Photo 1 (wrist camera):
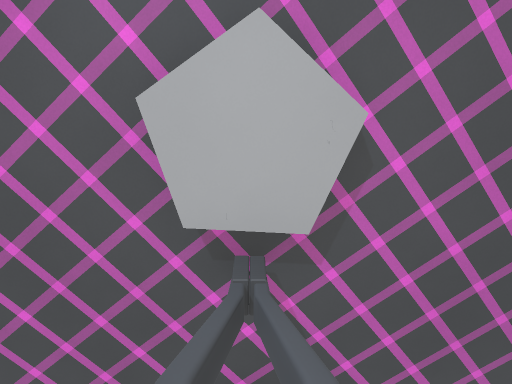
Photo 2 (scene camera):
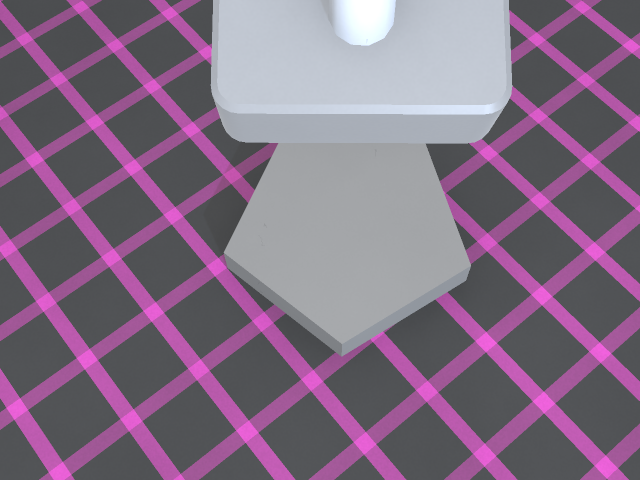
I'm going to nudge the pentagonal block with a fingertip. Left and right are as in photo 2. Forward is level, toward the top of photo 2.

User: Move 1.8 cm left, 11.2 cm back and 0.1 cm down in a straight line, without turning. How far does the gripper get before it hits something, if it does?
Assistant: About 1.5 cm
